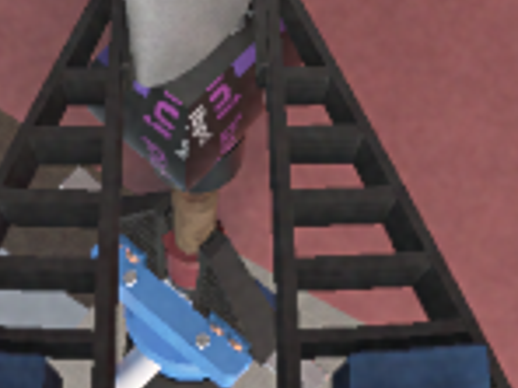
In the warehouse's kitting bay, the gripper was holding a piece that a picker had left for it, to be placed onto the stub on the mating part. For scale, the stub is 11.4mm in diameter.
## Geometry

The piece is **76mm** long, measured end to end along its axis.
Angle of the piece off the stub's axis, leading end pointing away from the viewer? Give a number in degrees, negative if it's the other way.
-4
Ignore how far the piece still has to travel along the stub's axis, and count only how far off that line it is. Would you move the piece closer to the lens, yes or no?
No
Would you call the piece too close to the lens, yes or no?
Yes
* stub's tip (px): (195, 188)
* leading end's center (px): (196, 149)
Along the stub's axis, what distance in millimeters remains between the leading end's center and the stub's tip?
Can't tell exactly from this far: probably 18 to 39 mm. A closer look would settle it.
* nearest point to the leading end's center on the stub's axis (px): (196, 138)
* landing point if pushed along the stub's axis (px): (195, 198)
